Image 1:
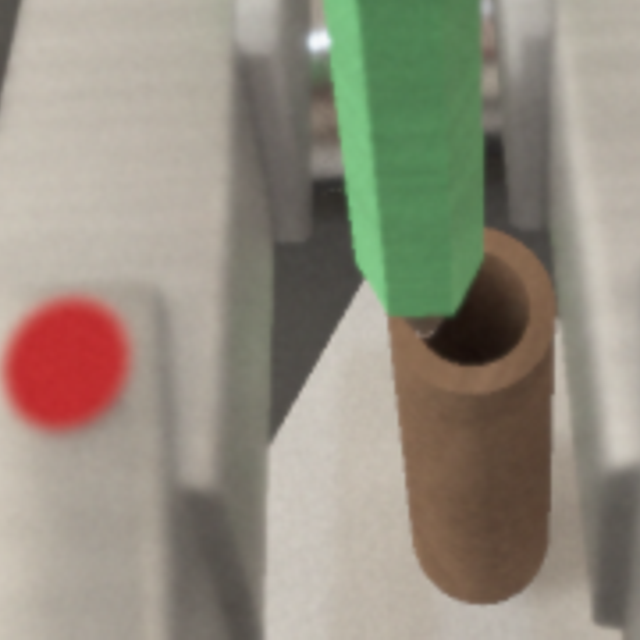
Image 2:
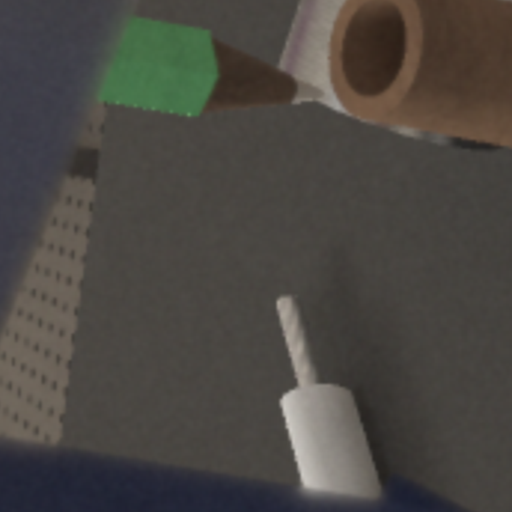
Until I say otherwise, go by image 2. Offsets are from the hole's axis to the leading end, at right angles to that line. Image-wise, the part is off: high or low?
Low

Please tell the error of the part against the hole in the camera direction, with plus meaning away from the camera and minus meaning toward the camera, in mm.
-2.9 mm

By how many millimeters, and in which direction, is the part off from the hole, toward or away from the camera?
2.9 mm toward the camera

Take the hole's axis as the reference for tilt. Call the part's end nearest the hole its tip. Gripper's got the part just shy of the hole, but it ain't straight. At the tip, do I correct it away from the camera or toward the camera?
Toward
